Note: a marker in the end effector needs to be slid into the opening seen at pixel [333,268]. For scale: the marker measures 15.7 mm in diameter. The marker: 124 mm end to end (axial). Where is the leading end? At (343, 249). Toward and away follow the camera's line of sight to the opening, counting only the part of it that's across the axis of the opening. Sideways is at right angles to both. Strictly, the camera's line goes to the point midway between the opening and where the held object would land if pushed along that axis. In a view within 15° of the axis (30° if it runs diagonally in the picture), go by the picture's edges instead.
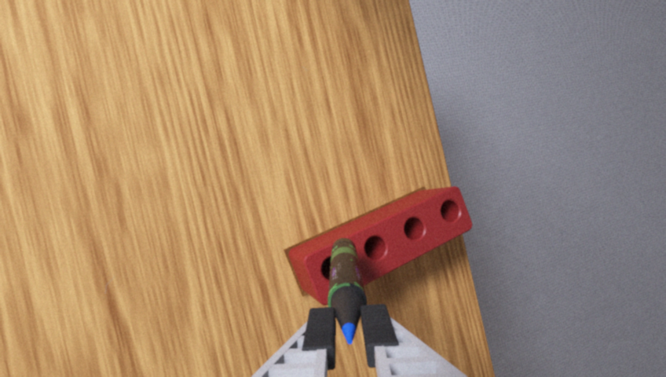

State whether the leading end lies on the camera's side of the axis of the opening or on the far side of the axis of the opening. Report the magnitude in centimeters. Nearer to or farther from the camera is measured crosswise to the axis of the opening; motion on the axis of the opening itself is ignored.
0.5 cm to the camera's side
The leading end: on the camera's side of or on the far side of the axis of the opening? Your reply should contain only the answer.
camera's side
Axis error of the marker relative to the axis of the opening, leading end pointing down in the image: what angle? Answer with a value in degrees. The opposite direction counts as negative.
-14
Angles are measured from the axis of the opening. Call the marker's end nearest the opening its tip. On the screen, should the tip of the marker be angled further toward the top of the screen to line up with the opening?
No
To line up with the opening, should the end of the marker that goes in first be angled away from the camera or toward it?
toward
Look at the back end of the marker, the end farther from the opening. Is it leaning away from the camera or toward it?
Toward it
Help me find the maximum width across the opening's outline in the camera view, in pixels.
25
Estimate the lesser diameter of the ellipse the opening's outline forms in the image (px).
23
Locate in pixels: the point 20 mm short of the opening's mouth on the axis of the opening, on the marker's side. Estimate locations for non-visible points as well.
(343, 272)
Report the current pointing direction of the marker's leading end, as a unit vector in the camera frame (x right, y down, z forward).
[0.02, -0.07, 1.00]
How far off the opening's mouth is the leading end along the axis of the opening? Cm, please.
2.2 cm
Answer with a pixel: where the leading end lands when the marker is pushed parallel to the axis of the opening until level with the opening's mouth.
(333, 246)
